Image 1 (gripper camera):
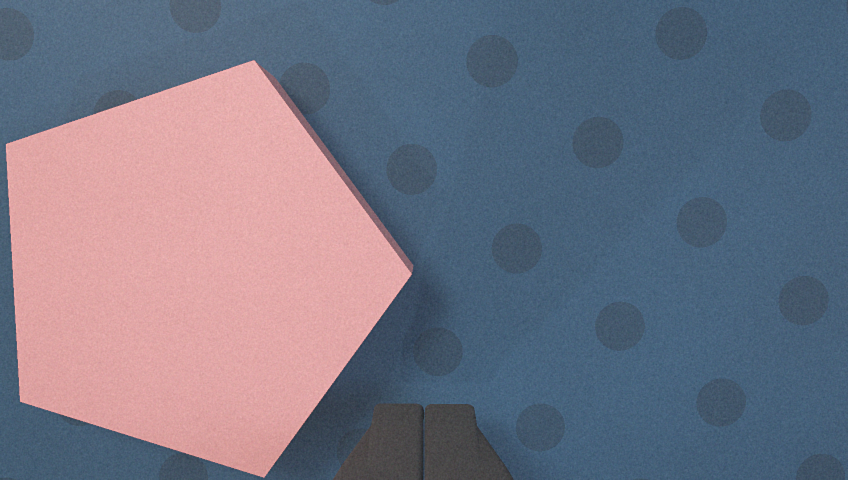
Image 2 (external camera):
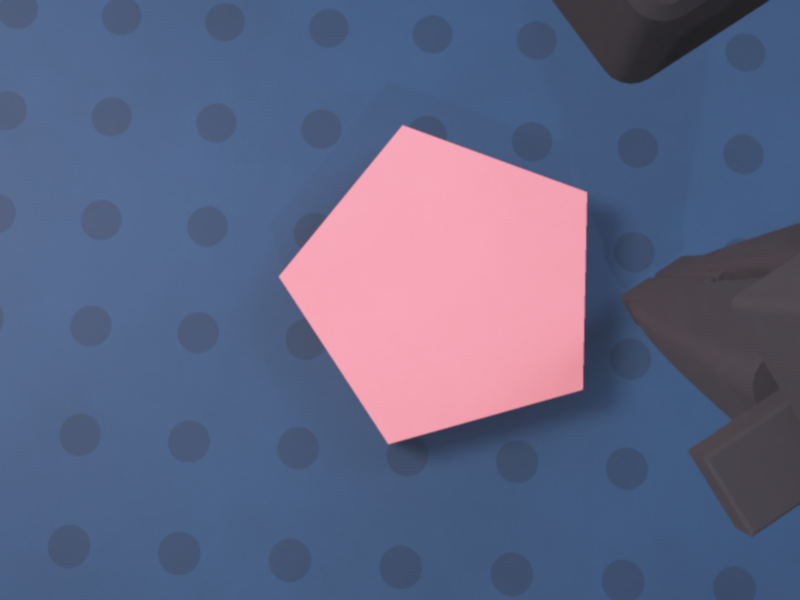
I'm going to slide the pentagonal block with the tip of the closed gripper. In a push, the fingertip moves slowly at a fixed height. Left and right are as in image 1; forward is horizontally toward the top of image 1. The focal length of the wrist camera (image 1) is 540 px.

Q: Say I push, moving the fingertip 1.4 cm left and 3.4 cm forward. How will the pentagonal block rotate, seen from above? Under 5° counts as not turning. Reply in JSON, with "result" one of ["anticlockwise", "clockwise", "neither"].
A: {"result": "anticlockwise"}

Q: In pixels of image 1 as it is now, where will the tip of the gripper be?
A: (355, 263)

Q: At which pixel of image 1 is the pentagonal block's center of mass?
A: (206, 270)
